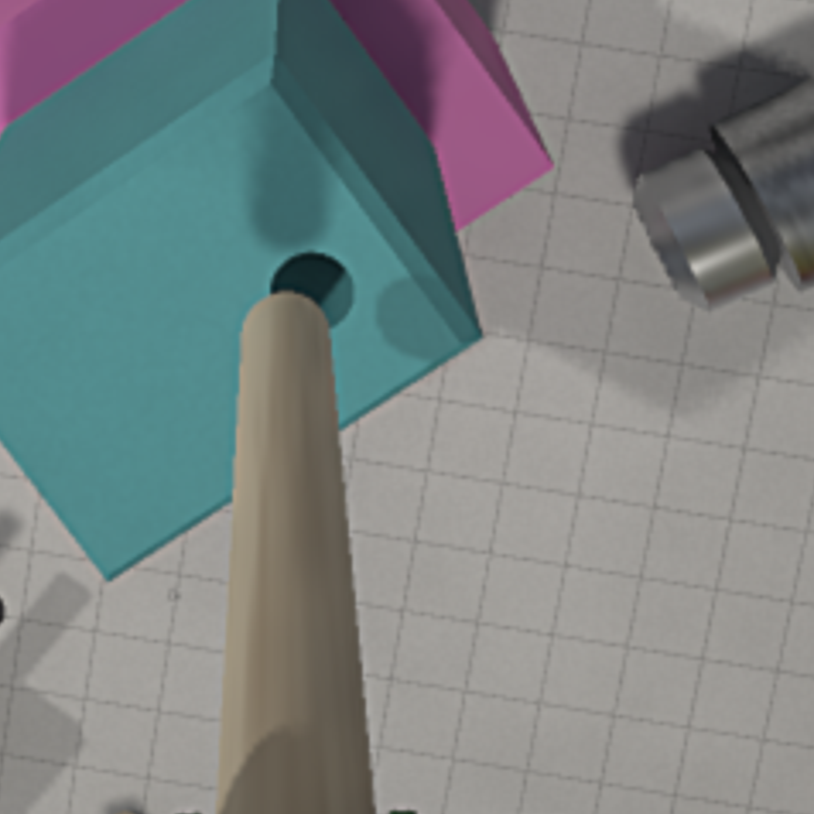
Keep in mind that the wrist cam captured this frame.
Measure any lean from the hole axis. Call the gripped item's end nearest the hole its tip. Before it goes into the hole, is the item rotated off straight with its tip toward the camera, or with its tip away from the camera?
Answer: It's rotated with its tip away from the camera.
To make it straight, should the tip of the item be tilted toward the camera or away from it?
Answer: The tip should be tilted 6° toward the camera.
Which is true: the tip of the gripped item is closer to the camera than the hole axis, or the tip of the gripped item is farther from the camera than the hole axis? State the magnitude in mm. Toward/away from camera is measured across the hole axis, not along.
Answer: Closer, 2 mm
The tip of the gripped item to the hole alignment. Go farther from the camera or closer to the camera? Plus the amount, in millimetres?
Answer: Farther, 2 mm
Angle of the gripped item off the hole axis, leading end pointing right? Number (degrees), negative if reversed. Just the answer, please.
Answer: -1
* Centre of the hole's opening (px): [312, 292]
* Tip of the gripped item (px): [286, 337]
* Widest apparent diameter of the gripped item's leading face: 89 px
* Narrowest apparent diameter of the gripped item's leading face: 88 px
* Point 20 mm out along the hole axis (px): [315, 474]
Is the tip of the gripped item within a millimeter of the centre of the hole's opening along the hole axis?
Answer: No
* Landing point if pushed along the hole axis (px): [287, 262]
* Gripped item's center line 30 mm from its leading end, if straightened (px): [278, 736]
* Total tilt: 6°
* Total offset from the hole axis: 3 mm
